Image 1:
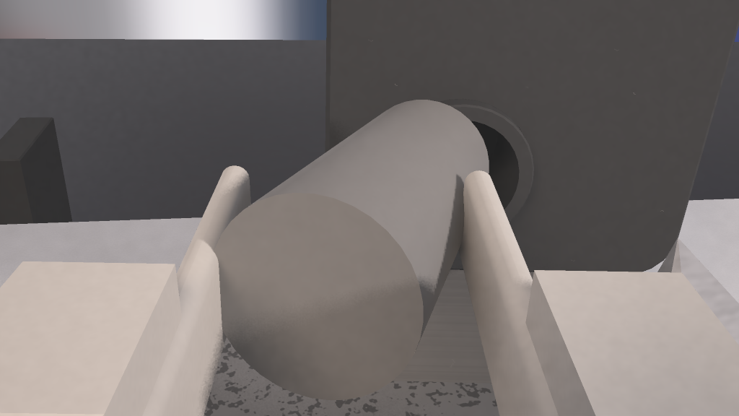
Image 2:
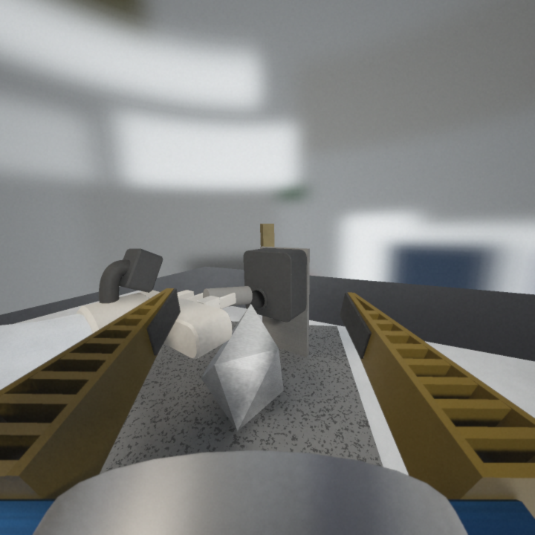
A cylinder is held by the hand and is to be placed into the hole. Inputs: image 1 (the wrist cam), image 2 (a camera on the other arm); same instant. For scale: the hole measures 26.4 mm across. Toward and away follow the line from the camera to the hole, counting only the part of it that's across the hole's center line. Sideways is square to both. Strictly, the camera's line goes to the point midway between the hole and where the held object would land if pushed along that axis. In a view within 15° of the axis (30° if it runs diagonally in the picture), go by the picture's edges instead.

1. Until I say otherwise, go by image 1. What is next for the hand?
Tilt the cylinder's back end 13.8° right and 12.4° away from the camera, pivoting on its leading end. Move the cylinder 6.2 mm right and 10.0 mm away from the camera. Then push it straight in.
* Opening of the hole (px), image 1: (457, 178)
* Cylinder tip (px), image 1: (423, 165)
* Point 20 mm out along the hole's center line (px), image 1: (471, 222)
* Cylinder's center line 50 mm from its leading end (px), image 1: (342, 263)
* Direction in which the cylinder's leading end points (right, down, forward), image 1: [0.28, -0.31, 0.91]
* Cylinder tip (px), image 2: (247, 295)
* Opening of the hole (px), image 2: (257, 299)
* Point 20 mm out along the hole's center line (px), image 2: (248, 303)
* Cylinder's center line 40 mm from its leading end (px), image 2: (221, 297)
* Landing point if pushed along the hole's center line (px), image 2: (252, 293)
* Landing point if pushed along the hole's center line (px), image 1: (418, 144)
